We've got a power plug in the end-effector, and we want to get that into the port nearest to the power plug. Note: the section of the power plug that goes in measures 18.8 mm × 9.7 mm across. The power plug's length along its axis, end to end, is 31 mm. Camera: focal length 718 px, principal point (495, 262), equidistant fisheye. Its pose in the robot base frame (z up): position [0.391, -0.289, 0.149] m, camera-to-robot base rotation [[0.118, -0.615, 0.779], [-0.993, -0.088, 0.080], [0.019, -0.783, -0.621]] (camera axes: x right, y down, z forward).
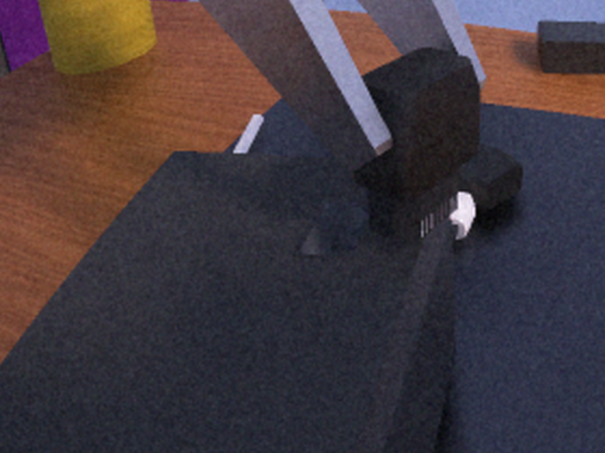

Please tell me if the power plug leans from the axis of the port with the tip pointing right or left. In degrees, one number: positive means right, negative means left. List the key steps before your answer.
Tip at (419, 216)
30 mm back along its center line: (416, 77)
If it were straight, that would be at (413, 77)
The difference has a component of 3.2 px right
At about 5.66 px/mm, that's 3.2 / 5.66 = 0.6 mm
Its upper end leans asin(0.6 / 30) = 1° that way, so its tip points left
Answer: -1
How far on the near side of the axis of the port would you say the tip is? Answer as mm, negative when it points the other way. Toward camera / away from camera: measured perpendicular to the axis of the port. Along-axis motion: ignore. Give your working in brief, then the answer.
Tip at (419, 216), port at (335, 227)
Gap along the axis ≈ 4.6 mm
Pushed straight in, it lands at (420, 235)
Its miss has a component of 16.1 px to the near side
Scale that way ≈ 2.84 px/mm
Offset = 16.1 / 2.84 = 5.7 mm
Answer: 5.7
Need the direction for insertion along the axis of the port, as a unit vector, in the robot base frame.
[0.00, 0.00, -1.00]
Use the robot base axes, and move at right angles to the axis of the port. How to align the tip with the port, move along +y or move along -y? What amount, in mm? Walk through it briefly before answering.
Move right ≈ -17.2 mm, along [0.30, -0.95, 0.00]
Move to the far side ≈ 5.6 mm, along [0.95, 0.30, 0.00]
y: -17.2 × -0.95 + 5.6 × 0.3 = 18.0 mm
Answer: 18.0 mm +y
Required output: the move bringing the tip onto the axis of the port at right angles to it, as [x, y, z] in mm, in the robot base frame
[0.2, 18.1, 0.0]
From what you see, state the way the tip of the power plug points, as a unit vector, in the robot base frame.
[-0.01, 0.02, -1.00]
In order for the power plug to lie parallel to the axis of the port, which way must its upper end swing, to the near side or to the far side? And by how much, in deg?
0°
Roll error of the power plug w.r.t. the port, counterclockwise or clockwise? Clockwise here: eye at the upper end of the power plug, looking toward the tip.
clockwise
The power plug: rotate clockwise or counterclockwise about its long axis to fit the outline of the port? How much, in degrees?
25° counterclockwise
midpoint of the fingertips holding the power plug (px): (423, 125)
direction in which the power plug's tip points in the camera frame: [-0.04, 0.79, 0.61]
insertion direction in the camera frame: [-0.02, 0.78, 0.62]
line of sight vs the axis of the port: 55°
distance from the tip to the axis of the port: 18.1 mm
